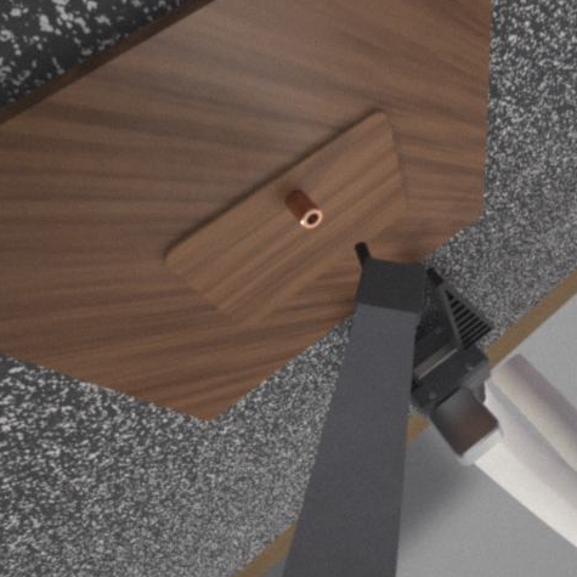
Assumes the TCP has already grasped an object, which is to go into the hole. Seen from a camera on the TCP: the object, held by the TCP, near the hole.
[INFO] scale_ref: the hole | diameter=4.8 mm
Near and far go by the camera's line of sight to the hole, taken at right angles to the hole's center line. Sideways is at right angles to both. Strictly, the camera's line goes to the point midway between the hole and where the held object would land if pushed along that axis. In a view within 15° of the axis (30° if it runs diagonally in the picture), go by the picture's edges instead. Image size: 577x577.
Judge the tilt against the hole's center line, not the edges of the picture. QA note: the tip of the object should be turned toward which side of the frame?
Left
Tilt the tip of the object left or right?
Left
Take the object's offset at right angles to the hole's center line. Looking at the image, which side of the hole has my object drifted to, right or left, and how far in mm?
Right, 5.8 mm
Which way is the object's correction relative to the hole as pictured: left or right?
Left
